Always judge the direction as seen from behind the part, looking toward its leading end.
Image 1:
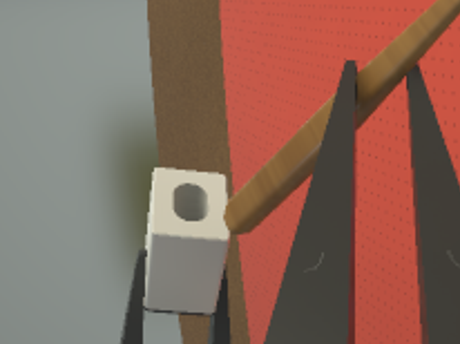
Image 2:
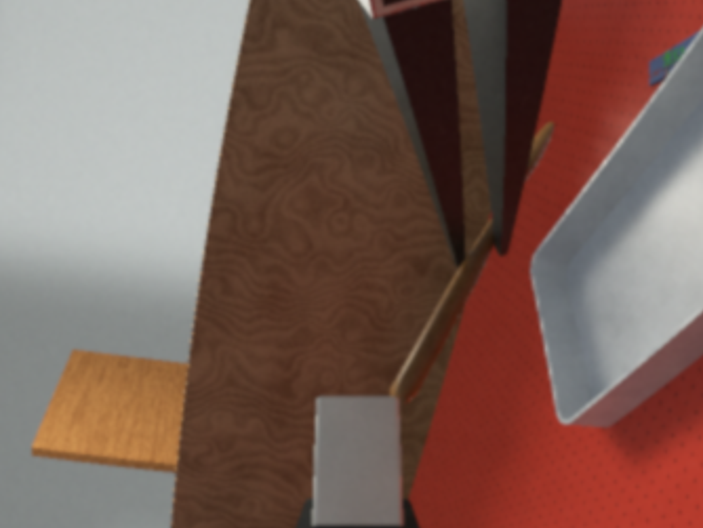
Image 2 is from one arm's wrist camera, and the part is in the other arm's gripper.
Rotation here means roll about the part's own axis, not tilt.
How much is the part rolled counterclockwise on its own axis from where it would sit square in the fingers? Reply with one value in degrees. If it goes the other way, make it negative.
34
